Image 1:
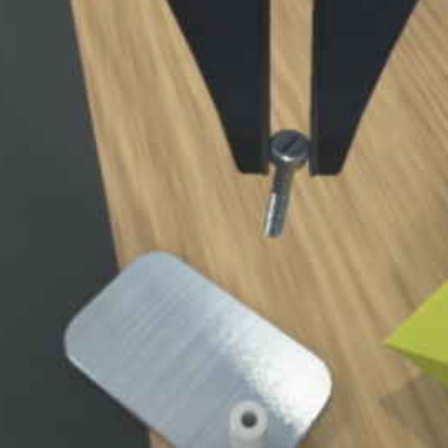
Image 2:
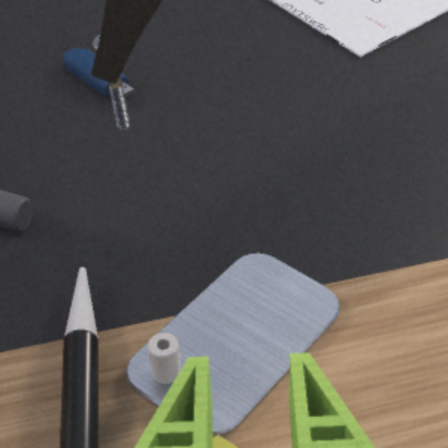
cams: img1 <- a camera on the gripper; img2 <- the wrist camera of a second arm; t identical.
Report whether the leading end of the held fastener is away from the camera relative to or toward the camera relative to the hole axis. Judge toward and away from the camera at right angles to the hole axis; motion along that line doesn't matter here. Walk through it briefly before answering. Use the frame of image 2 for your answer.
Image 2: tip at (123, 125), hole at (163, 344)
Image 1: tip at (272, 230), hole at (249, 419)
Let g be the gap along the axis, d the offset away from image 2's camera, and s the offset to the right in image 2
s ≈ -2.7 mm
In image 2 it looks 50.2 mm out along the axis: 0.61 g + 0.79 d + 0.01 s = 50.2
In image 1 it looks 3.6 mm across the axis (right is positive): -0.99 d - 0.17 s = 3.6
Solving: g = 86.4 mm, d = -3.2 mm
Final answer: Toward

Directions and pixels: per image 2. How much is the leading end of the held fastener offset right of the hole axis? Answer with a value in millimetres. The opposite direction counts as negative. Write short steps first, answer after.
Tip at (123, 125), hole at (163, 344)
Gap along the axis ≈ 86.3 mm
Pushed straight in, it lands at (155, 353)
Its miss has a component of 8.9 px left
Scale that way ≈ 3.23 px/mm
Offset = 8.9 / 3.23 = 2.8 mm
Final answer: -2.8
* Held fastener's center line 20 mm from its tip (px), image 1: (288, 154)
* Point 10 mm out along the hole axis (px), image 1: (249, 403)
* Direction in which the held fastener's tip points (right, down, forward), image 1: [-0.12, 0.66, 0.74]
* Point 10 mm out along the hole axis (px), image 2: (160, 324)
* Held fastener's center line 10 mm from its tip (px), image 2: (116, 90)
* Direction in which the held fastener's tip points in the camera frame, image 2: [-0.01, 0.53, 0.85]
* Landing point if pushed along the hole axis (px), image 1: (263, 427)
